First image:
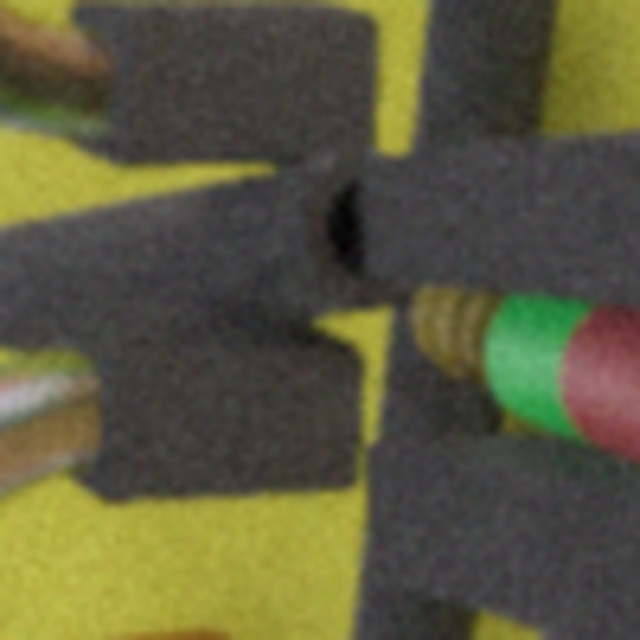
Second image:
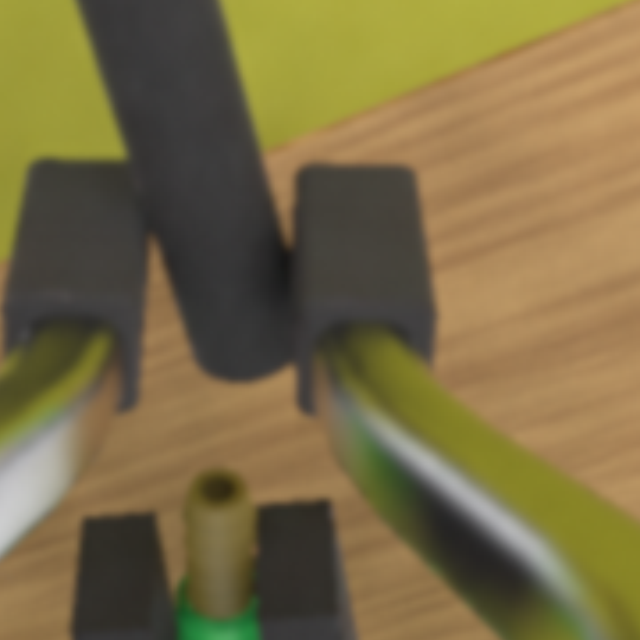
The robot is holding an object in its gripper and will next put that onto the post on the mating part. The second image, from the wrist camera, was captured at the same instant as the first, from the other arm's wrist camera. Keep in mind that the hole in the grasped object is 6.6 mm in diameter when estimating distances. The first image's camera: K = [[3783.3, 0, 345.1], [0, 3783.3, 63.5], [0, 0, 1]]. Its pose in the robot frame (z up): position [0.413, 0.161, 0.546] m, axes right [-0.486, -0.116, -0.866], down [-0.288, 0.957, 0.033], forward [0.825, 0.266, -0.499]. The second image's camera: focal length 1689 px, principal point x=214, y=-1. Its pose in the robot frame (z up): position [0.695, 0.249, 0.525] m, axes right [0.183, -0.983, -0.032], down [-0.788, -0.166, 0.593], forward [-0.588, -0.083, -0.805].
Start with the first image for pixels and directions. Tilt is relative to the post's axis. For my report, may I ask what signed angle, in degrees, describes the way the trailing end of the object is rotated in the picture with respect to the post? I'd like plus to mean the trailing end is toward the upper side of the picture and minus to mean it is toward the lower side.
-12°

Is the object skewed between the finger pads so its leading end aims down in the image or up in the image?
up

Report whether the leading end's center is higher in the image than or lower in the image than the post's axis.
higher

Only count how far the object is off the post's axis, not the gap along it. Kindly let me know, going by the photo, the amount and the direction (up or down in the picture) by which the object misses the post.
Up, 3.4 mm
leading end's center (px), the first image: x=374, y=230
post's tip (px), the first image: x=452, y=315
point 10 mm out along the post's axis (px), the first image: x=378, y=291
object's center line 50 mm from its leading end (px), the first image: x=46, y=284
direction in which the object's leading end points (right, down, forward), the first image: [0.46, -0.12, -0.88]
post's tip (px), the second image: x=217, y=489
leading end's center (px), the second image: x=250, y=340
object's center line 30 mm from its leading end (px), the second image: x=160, y=39
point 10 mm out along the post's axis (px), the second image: x=214, y=399
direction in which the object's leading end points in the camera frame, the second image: [0.22, 0.81, 0.54]
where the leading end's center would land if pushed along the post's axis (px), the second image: x=253, y=473
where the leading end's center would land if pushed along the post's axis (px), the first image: x=481, y=261

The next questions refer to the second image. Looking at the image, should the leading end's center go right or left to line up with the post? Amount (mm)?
left, 3.0 mm

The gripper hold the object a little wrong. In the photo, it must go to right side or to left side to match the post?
Left side
